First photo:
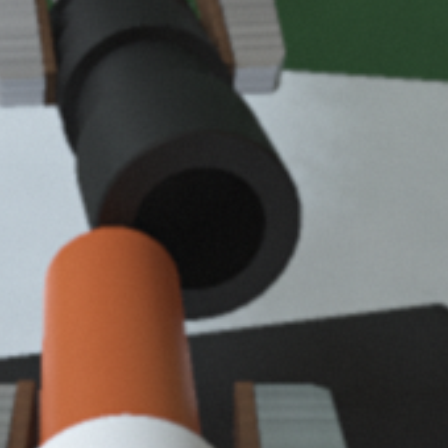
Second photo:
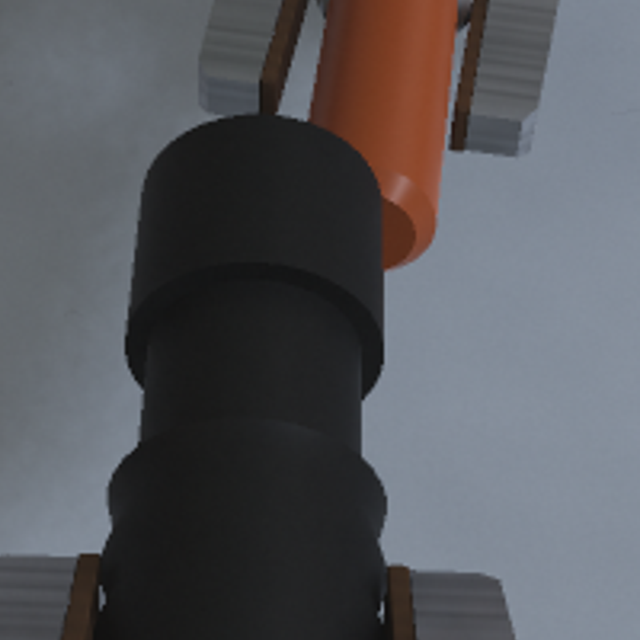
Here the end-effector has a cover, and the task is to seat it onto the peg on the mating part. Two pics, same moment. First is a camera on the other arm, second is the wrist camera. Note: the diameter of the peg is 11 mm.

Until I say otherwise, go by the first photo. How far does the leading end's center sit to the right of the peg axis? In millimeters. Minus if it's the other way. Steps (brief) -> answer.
Leading end at (199, 229), peg at (111, 279)
Gap along the axis ≈ 1.8 mm
Pushed straight on, it lands at (201, 239)
Its miss has a component of 94.1 px right
Scale that way ≈ 12.22 px/mm
Offset = 94.1 / 12.22 = 7.7 mm
So: 7.7

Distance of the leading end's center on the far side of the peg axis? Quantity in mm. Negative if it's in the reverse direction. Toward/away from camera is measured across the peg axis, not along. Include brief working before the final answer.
The first photo: leading end at (199, 229), peg at (111, 279)
The second photo: leading end at (261, 204), peg at (361, 233)
Let g be the gap along the axis, d the offset away from the first photo's camera, and s the offset to the right in the first photo
s ≈ 7.7 mm
In the first photo it looks 3.7 mm out along the axis: 0.47 g - 0.88 d + 0.06 s = 3.7
In the second photo it looks -1.1 mm out along the axis: 0.69 g + 0.73 d - 0.05 s = -1.1
Solving: g = 1.8 mm, d = -2.7 mm
So: -2.7

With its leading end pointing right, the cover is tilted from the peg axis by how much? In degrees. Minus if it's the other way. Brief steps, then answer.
Leading end at (199, 229)
50 mm back along its center line: (119, 39)
If it were straight, that would be at (163, 32)
The difference has a component of 44.3 px left
At about 8.91 px/mm, that's 44.3 / 8.91 = 5.0 mm
Its tail end leans asin(5.0 / 50) = 6° that way, so its leading end points right
So: 6
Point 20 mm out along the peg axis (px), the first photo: (105, 179)
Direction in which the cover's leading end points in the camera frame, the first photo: [0.16, 0.46, -0.87]
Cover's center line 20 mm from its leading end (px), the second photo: (251, 414)
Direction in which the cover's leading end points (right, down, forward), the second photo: [0.02, -0.76, 0.64]
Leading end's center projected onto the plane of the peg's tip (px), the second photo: (265, 187)
